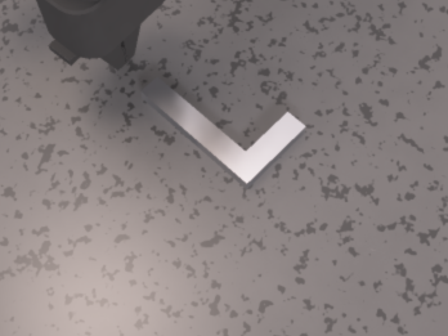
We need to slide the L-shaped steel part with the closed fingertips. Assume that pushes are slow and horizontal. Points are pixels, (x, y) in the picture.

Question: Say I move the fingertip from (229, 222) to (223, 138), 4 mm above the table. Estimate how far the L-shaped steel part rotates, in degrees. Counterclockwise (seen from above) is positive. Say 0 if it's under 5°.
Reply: 16
